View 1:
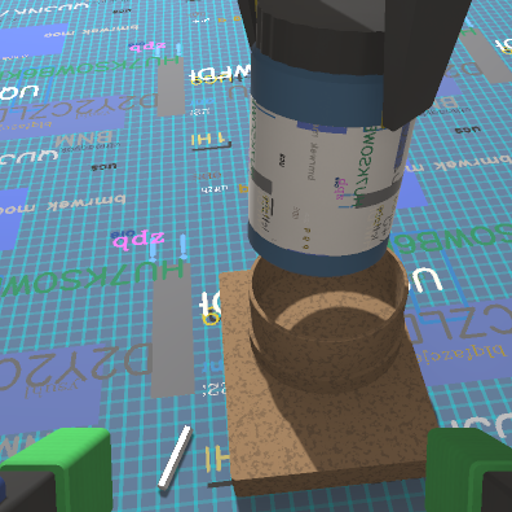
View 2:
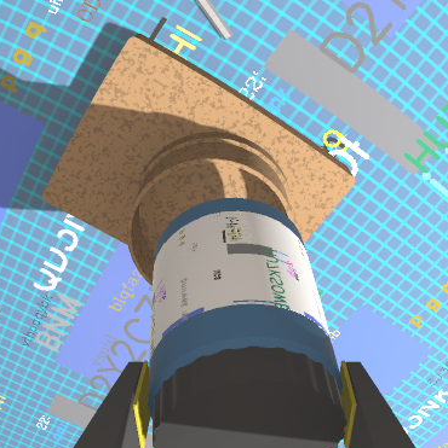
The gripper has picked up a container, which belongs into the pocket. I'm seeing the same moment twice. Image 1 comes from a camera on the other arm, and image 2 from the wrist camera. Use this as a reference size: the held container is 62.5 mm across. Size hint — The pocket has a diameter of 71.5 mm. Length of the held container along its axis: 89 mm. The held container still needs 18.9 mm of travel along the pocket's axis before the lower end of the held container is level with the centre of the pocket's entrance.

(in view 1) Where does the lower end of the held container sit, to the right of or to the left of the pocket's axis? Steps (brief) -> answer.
Leading end at [316, 239], pocket at [327, 279]
Gap along the axis ≈ 18.9 mm
Pushed straight in, it lands at [315, 270]
Its miss has a component of 12.2 px to the left
Scale that way ≈ 2.12 px/mm
Offset = 12.2 / 2.12 = 5.8 mm
Answer: left
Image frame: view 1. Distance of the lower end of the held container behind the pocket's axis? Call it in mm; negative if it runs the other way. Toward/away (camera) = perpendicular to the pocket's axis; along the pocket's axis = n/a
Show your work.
View 1: leading end at [316, 239], pocket at [327, 279]
View 2: leading end at [229, 259], pocket at [210, 238]
Let g be the gap along the axis, d the offset away from view 1's camera, and s the offset to the right in view 1
s ≈ -5.8 mm
In view 1 it looks 17.7 mm out along the axis: 0.71 g + 0.7 d + 0.01 s = 17.7
In view 2 it looks 8.4 mm across the axis (right is positive): 0.77 d - 0.64 s = 8.4
Solving: g = 19.0 mm, d = 6.1 mm
Answer: 6.1
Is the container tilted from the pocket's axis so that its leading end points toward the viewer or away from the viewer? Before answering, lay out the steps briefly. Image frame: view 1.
If it were straight, the container would be seen about 49° from end-on
It's seen about 59° from end-on
Its tail end leans 59 - 49 = 10° away from the viewer, so its leading end points toward the viewer
Answer: toward
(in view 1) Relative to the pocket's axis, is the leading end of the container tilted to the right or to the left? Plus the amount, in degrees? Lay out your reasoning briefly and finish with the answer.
Leading end at [316, 239]
50 mm back along its center line: [330, 125]
If it were straight, that would be at [320, 135]
The difference has a component of 9.6 px to the right
At about 2.63 px/mm, that's 9.6 / 2.63 = 3.7 mm
Its tail end leans asin(3.7 / 50) = 4° that way, so its leading end points to the left
Answer: 4 degrees left
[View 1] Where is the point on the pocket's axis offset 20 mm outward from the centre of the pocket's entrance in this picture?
[329, 246]
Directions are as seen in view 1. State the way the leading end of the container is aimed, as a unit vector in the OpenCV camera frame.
[-0.04, 0.71, 0.71]
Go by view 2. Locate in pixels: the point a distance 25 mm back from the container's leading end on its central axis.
[234, 299]
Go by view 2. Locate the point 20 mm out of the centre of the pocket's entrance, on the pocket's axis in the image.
[209, 260]
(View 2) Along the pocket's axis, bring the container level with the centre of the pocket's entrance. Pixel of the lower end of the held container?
[229, 239]
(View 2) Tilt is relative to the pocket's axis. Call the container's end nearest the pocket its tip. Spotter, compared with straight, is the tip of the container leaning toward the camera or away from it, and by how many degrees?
Toward the camera, 9°
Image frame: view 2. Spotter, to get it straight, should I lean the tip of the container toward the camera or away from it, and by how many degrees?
Away from the camera, 9°
